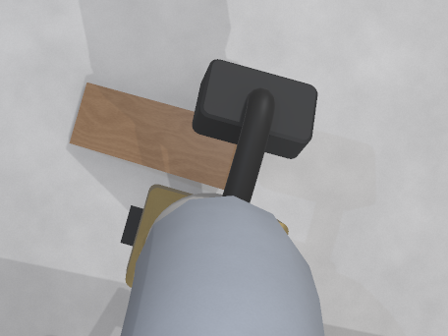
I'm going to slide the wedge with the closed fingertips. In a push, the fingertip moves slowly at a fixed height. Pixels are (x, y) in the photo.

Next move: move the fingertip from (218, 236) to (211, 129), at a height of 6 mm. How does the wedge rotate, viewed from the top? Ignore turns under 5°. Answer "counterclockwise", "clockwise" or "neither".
counterclockwise
